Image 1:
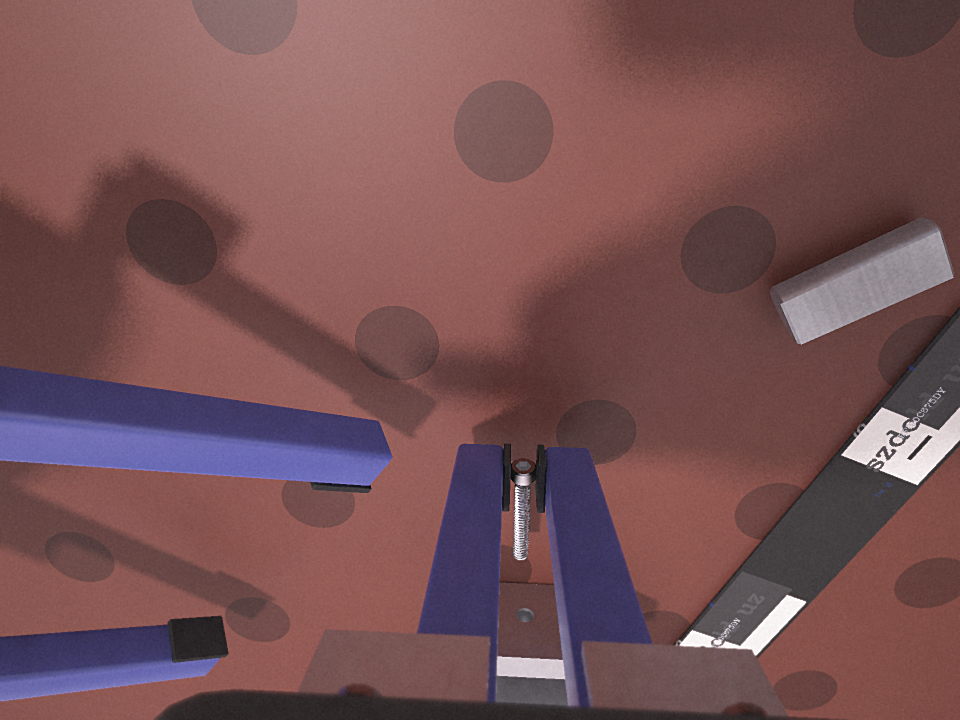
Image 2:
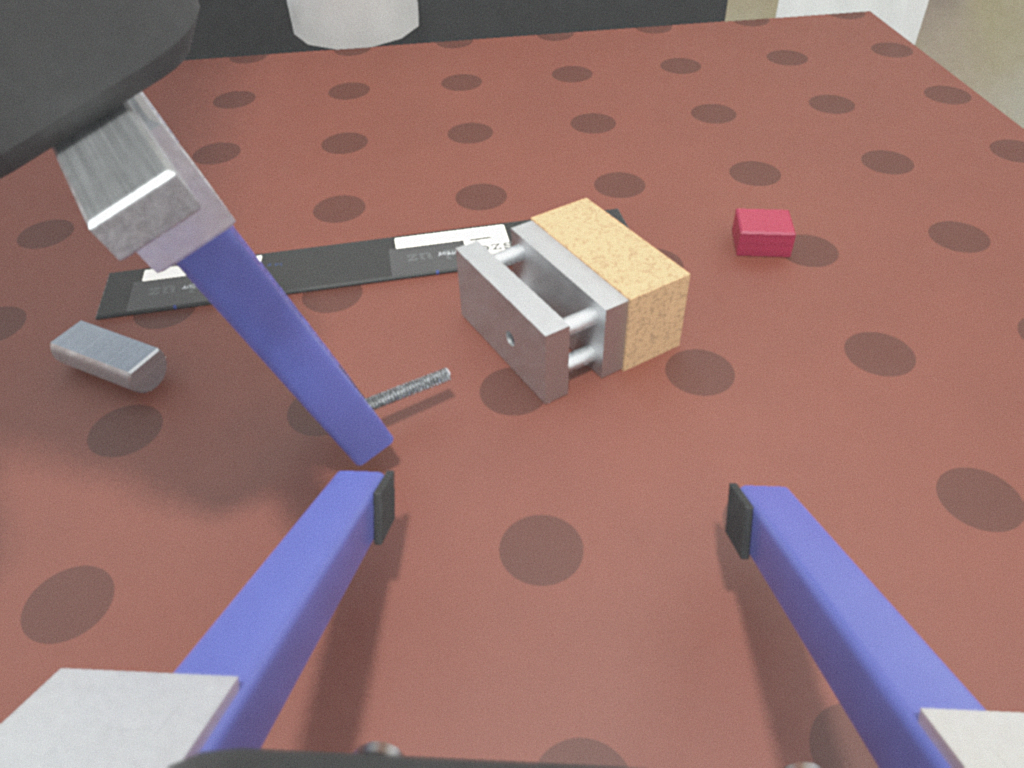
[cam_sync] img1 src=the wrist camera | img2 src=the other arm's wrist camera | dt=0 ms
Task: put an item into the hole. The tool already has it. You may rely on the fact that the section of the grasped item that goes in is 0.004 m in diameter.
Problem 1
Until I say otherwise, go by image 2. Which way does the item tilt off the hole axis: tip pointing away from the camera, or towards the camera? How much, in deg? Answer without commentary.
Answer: Away, 4°
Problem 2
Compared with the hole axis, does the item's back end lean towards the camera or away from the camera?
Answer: Towards
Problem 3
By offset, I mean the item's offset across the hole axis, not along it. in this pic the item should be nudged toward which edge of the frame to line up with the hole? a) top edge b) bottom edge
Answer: a
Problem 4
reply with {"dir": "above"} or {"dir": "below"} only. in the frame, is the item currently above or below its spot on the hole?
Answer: {"dir": "below"}
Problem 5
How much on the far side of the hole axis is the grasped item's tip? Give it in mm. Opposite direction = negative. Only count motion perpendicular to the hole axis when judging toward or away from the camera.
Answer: -1.0
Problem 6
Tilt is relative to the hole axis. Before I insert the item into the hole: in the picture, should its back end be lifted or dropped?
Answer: Dropped
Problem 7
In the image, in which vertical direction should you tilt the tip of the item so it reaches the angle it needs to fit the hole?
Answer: Up
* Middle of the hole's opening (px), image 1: (525, 615)
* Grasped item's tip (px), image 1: (520, 554)
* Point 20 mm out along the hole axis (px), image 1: (529, 561)
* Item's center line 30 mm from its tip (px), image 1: (523, 468)
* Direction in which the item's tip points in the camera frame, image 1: [0.01, 0.83, 0.56]
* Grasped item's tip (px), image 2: (447, 374)
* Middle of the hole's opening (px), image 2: (510, 338)
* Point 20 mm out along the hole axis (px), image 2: (447, 364)
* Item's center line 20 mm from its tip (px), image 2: (381, 400)
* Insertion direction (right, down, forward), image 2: [0.85, -0.38, 0.36]
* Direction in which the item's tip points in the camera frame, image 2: [0.83, -0.34, 0.44]
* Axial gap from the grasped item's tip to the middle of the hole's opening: 21.4 mm
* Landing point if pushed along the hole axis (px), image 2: (514, 345)
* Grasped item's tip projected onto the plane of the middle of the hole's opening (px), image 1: (516, 611)
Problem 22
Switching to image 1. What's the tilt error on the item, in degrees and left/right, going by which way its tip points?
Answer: 2° right
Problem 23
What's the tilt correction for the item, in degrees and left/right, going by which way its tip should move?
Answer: 2° left
